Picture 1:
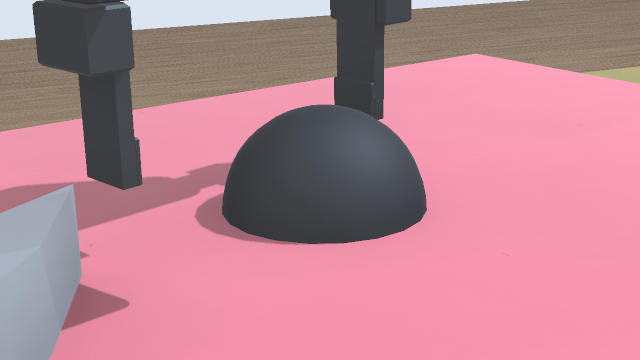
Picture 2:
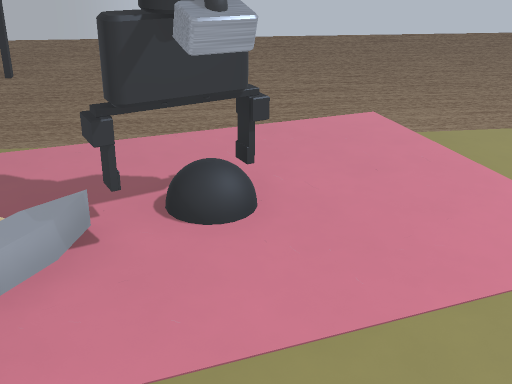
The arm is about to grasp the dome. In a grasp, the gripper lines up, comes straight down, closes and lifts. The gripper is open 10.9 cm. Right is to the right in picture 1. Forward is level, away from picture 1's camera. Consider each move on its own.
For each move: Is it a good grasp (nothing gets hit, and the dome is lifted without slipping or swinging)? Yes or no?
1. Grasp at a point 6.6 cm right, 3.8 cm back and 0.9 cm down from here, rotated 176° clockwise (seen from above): No
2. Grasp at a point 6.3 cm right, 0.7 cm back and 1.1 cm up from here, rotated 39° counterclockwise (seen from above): No
